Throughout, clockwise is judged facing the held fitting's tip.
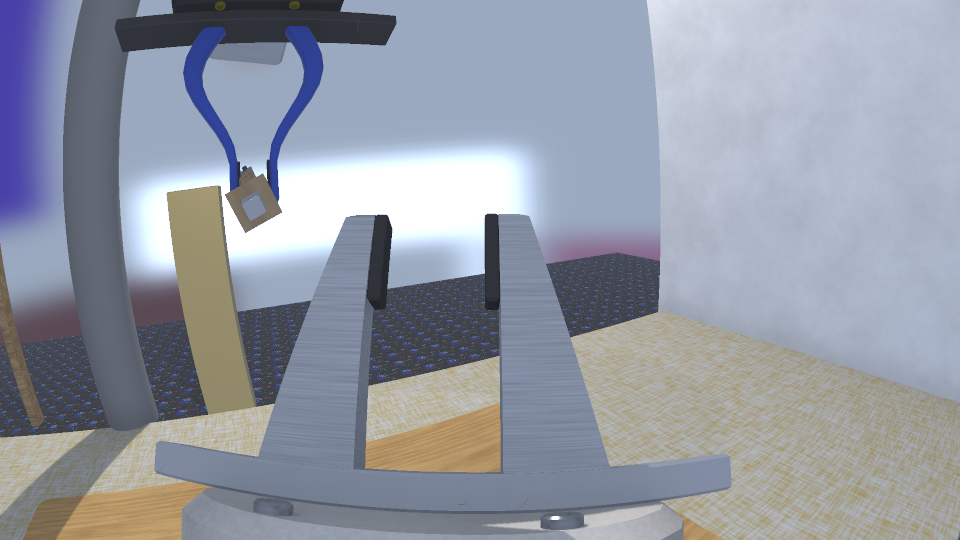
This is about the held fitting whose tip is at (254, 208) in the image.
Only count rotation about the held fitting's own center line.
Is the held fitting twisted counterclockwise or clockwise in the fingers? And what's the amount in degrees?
counterclockwise, 24°
